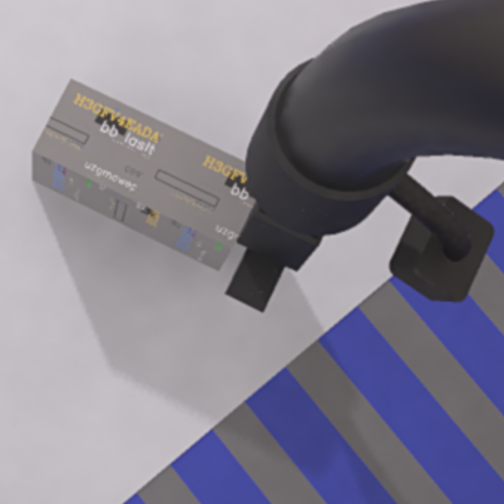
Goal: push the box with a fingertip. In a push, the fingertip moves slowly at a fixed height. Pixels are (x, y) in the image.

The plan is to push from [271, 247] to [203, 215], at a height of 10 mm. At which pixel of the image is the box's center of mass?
[146, 176]

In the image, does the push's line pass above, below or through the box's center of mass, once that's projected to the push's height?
Through it

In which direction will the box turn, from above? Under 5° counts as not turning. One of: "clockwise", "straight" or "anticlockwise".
straight
